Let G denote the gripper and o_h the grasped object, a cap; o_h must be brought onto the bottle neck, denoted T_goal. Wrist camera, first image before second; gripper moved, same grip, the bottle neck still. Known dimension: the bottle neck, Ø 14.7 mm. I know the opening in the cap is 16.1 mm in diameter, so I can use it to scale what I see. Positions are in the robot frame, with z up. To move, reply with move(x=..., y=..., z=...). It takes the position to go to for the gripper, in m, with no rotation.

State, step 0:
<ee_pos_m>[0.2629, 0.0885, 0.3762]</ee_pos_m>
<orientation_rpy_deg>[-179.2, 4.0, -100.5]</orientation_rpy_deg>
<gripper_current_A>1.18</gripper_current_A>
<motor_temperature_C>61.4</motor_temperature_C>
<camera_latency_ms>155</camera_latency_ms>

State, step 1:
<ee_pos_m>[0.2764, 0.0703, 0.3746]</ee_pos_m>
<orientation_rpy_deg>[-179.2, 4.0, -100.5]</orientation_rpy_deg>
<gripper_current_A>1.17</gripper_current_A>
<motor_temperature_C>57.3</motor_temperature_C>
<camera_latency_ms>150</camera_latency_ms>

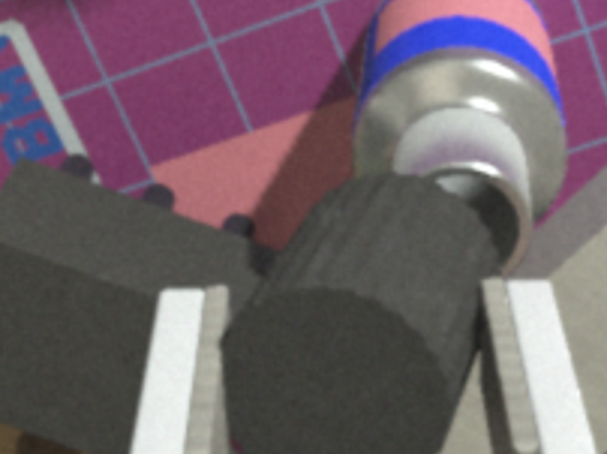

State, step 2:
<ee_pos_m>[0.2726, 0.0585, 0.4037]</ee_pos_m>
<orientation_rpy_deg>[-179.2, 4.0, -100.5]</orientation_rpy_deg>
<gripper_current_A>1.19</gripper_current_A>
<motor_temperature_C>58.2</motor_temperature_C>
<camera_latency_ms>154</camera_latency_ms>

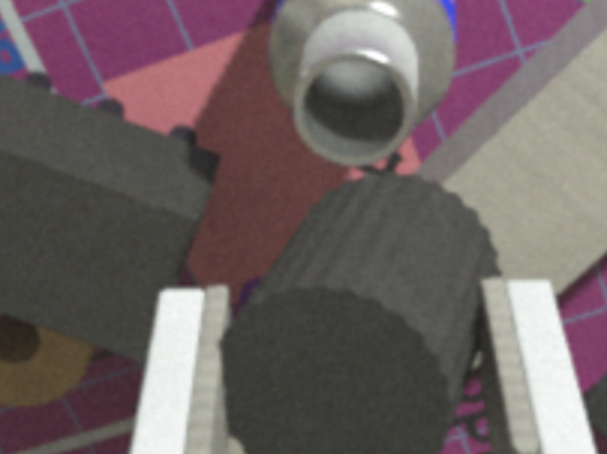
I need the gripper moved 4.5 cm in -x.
move(x=0.2276, y=0.0585, z=0.4037)
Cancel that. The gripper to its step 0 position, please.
move(x=0.2629, y=0.0885, z=0.3762)
